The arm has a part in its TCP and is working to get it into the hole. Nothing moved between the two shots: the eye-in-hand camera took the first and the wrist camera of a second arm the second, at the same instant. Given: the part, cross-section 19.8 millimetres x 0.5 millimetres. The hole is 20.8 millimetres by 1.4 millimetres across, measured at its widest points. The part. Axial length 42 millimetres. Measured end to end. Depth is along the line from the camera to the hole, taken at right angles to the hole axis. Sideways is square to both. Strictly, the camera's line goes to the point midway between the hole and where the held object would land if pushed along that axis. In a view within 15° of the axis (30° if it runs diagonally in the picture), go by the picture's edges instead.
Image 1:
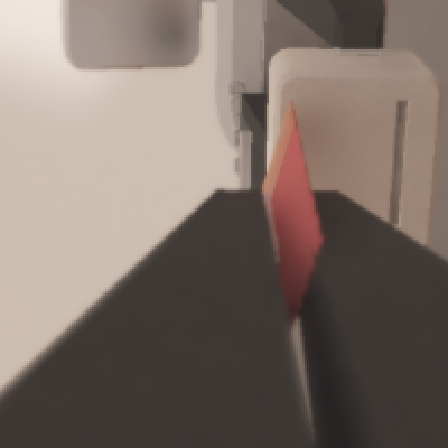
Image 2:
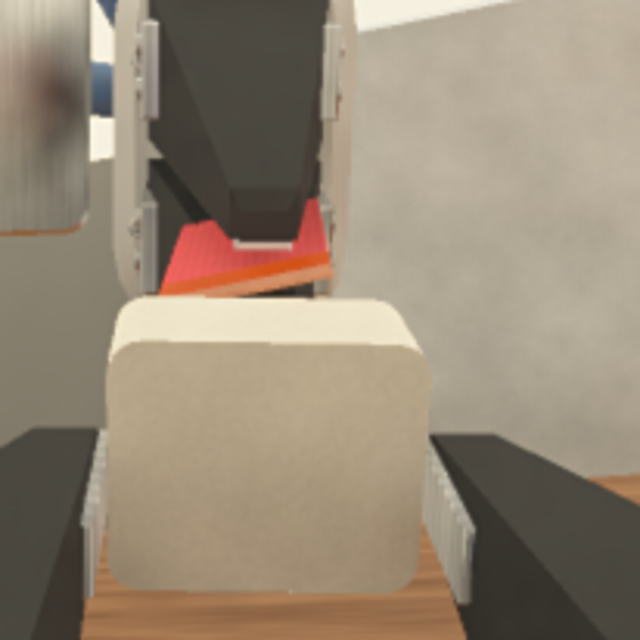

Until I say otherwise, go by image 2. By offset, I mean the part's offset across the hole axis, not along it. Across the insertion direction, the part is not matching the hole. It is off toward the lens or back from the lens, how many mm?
Toward the lens, 20 mm.
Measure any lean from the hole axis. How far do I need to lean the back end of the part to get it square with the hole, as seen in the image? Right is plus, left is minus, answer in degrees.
-4°
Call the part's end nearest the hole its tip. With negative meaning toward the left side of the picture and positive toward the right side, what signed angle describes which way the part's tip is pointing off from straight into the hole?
-4°
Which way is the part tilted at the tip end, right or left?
Left
